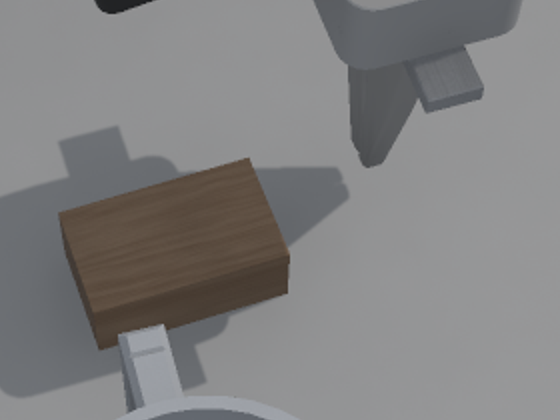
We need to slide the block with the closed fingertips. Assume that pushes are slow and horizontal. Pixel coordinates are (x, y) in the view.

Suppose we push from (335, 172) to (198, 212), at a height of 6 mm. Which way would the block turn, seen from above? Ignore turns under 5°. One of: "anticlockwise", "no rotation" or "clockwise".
anticlockwise
